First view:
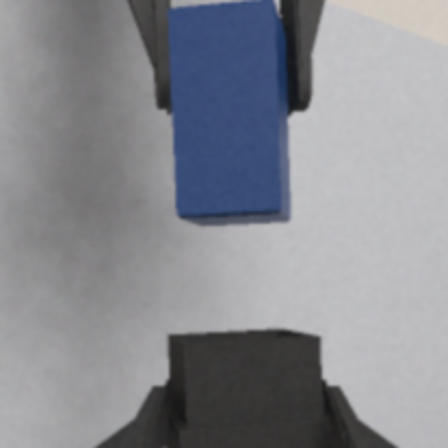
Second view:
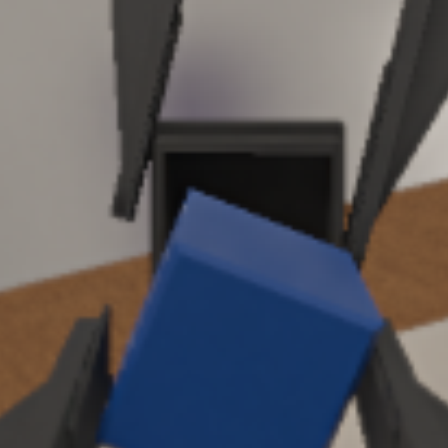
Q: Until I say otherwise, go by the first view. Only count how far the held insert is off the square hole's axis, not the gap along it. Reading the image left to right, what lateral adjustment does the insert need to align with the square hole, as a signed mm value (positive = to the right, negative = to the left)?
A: -0.6 mm
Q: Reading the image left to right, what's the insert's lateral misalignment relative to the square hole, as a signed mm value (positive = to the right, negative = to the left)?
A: +0.6 mm
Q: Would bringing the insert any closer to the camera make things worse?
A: No
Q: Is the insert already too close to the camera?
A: No
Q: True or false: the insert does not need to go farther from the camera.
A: True
